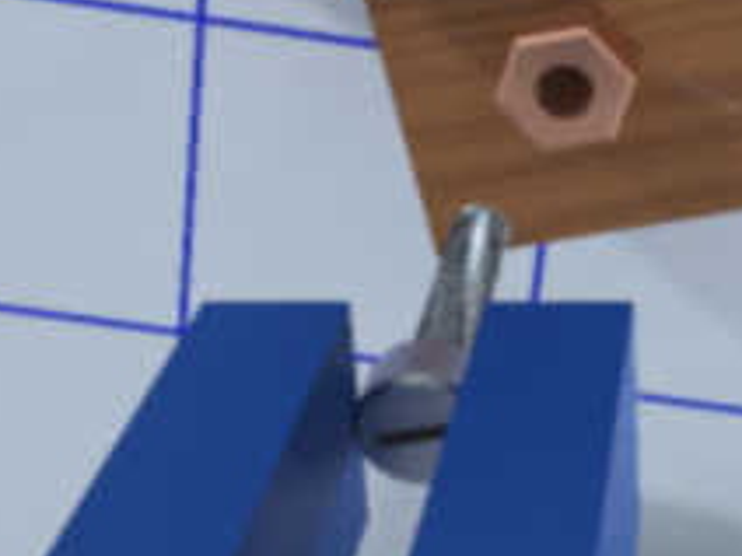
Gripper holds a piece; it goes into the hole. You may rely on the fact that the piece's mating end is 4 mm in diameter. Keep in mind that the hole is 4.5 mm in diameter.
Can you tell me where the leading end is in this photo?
(481, 229)
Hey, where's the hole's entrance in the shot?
(564, 92)
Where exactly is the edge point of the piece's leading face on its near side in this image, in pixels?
(488, 205)
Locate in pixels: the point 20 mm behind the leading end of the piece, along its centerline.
(424, 418)
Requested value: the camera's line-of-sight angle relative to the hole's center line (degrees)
26°
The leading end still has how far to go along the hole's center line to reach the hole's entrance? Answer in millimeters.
12.7 mm
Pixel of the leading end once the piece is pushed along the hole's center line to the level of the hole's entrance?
(509, 144)
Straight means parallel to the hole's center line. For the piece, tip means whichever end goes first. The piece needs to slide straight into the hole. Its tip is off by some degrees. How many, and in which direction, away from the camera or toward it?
2 degrees, toward the camera.
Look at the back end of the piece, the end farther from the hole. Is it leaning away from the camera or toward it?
Away
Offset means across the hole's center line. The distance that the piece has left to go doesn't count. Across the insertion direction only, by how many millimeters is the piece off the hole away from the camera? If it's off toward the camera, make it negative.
+5.5 mm
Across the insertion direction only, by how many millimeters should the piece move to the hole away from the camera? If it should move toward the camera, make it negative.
-5.5 mm
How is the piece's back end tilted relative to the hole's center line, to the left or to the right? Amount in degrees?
Right, 1°
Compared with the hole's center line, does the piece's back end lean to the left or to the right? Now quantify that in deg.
Right, 1°
